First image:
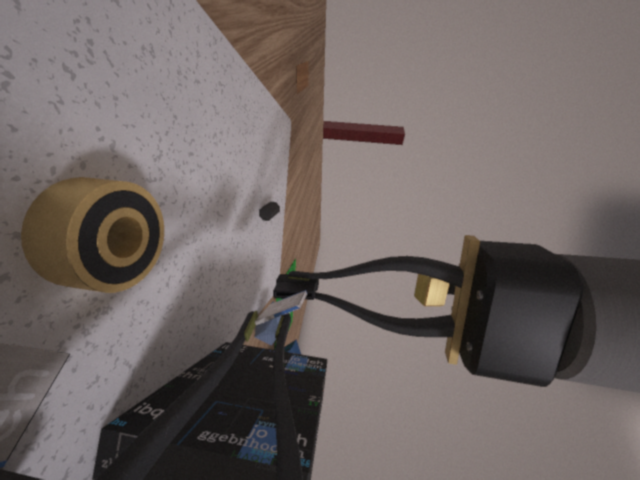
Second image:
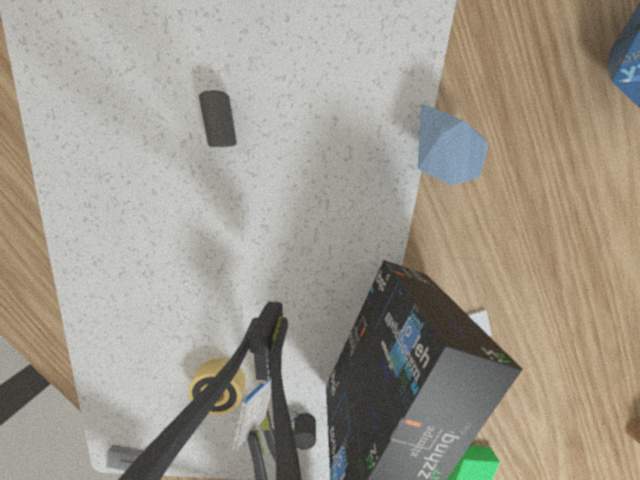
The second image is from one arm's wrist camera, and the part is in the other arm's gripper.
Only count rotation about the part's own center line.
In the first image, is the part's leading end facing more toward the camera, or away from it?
away
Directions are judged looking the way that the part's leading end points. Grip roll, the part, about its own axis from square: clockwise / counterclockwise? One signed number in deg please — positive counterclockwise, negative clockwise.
23
